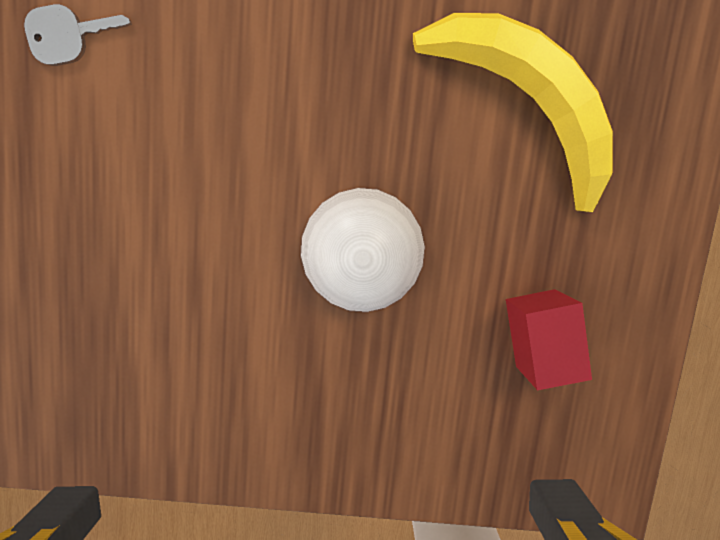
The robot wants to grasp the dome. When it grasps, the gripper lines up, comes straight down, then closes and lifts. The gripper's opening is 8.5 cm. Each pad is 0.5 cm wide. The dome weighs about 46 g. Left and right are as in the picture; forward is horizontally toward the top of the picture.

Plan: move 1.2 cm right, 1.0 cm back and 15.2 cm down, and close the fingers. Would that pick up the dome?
No

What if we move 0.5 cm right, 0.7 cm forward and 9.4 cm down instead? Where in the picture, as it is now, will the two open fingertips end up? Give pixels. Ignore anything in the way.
(245, 327) and (456, 324)

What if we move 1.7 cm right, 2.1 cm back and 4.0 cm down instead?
(243, 475) and (532, 471)

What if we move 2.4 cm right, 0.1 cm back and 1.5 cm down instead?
(243, 461) and (609, 455)

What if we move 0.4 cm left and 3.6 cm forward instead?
(58, 328) and (516, 321)

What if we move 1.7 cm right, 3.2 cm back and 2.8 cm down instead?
(231, 538) and (545, 534)

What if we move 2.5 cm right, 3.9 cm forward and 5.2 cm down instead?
(270, 264) and (557, 259)

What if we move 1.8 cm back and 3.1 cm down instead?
(171, 484) and (482, 480)

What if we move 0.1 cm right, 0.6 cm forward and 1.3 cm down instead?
(134, 438) and (512, 433)
